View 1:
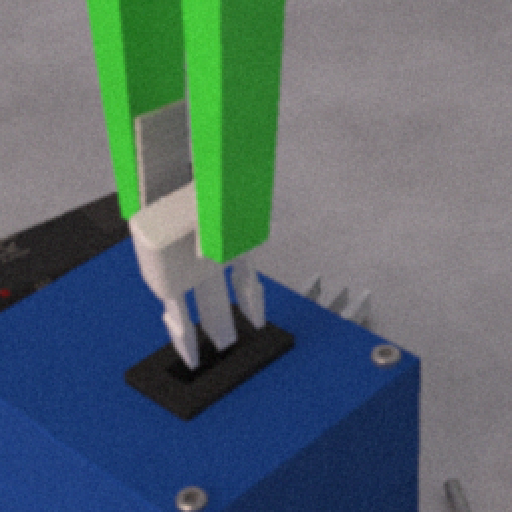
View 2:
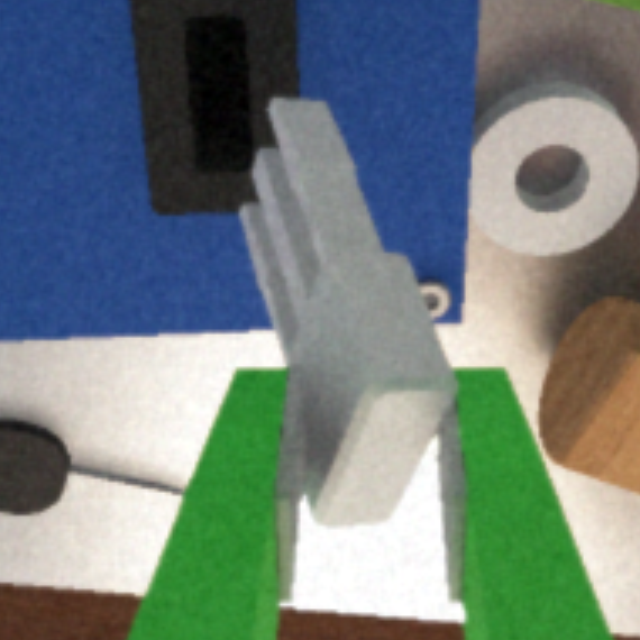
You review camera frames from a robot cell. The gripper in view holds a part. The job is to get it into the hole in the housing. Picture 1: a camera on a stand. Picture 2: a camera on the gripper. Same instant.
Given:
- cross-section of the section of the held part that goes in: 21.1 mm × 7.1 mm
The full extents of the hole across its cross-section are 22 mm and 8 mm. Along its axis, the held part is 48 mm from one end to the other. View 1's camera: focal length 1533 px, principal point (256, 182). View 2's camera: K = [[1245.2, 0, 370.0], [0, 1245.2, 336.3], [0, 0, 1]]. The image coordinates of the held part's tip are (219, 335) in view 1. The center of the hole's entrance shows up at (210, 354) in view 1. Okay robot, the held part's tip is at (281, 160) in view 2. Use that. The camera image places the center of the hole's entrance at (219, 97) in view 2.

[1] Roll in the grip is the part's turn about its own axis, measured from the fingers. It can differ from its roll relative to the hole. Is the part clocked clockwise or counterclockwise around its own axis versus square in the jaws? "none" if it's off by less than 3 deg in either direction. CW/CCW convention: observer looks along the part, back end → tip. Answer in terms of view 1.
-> clockwise
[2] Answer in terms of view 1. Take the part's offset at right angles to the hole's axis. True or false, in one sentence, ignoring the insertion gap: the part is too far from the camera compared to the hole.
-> False, it is not too far from the camera.
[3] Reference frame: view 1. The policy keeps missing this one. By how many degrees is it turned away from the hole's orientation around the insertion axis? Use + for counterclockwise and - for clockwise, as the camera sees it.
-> -13.7°
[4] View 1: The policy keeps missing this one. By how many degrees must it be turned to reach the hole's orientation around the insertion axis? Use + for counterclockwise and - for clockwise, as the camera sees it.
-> 13.7°
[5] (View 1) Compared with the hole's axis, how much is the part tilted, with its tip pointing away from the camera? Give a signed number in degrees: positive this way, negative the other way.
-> 19.0
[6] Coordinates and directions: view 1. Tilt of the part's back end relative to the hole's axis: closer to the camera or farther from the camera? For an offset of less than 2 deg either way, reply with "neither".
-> closer
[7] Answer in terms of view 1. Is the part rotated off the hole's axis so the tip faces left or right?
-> right
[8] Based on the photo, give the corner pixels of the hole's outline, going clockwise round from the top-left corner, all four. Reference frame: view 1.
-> (162, 370), (231, 323), (256, 338), (187, 385)
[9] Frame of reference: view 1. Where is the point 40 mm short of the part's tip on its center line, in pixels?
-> (197, 225)
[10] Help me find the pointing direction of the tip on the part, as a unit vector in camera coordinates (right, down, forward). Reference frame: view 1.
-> [0.09, 0.61, 0.78]
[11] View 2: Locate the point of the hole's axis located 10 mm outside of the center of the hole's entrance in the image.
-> (217, 128)
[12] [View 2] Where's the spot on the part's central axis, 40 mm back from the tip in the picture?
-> (364, 404)
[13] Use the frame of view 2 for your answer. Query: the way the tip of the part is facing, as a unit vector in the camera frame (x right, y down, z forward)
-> [-0.26, -0.74, 0.62]
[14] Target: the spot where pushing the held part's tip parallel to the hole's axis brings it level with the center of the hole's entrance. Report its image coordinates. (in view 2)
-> (280, 121)
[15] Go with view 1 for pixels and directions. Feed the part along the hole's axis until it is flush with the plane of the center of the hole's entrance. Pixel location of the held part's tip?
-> (223, 377)
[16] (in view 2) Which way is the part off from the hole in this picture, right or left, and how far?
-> Right, 8 mm
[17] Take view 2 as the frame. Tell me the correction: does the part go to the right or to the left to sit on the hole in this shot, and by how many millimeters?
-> To the left, 8 millimeters
